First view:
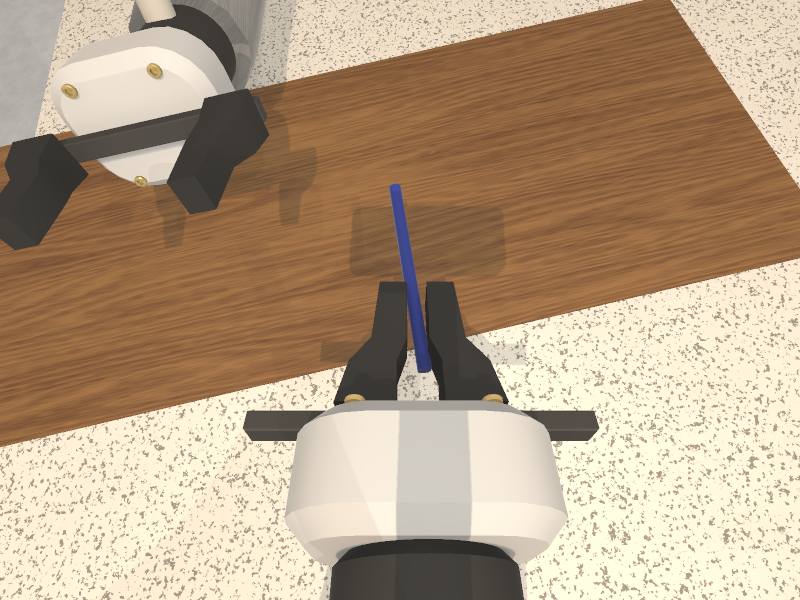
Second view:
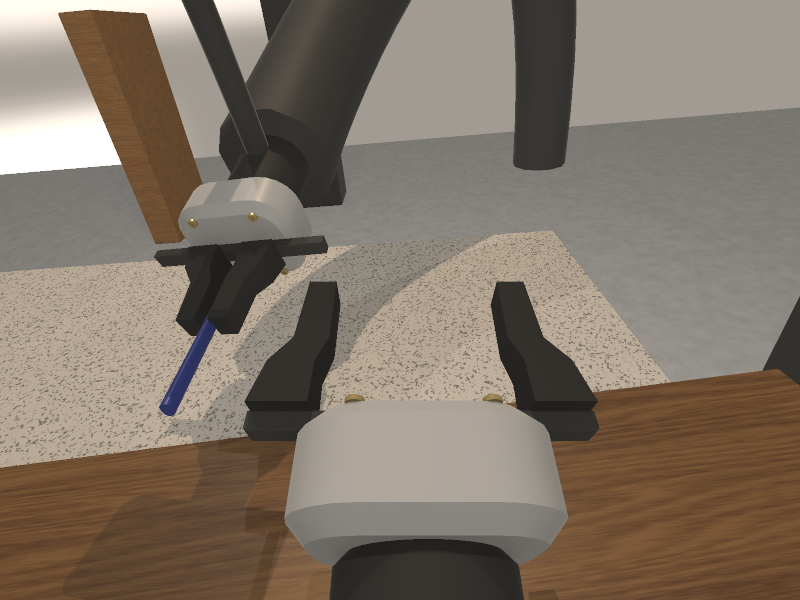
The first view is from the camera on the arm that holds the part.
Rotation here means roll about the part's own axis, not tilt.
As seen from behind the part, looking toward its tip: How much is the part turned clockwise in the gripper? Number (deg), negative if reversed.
1
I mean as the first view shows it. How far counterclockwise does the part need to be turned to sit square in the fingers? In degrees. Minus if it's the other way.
1
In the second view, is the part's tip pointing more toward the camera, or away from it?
Toward
